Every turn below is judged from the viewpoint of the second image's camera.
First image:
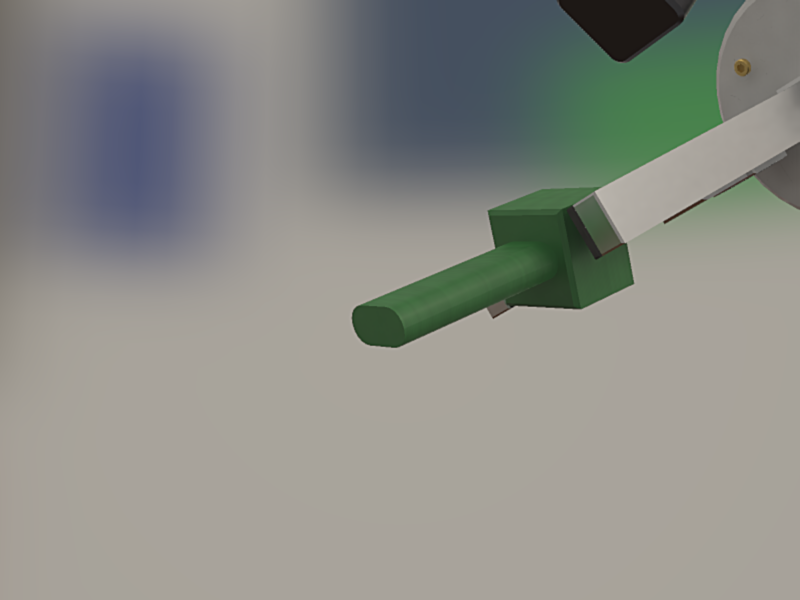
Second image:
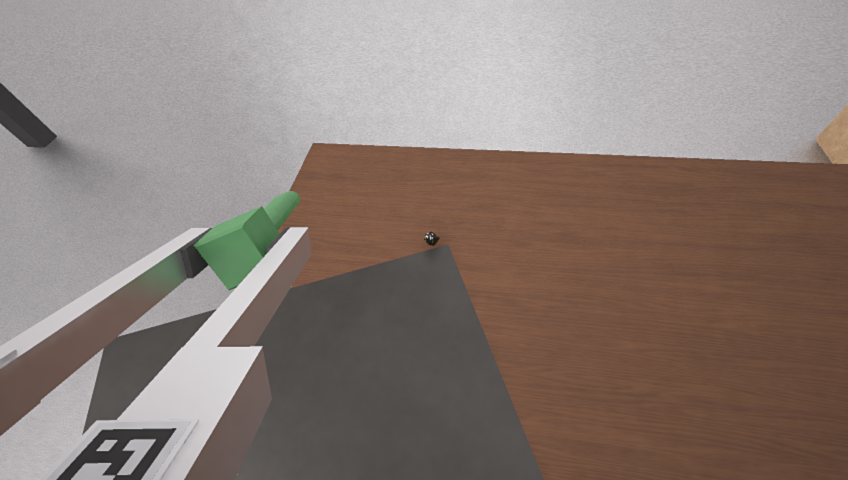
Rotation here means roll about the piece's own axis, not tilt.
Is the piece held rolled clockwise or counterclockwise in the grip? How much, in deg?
Counterclockwise, 23.0 degrees
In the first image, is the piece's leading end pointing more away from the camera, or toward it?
Toward
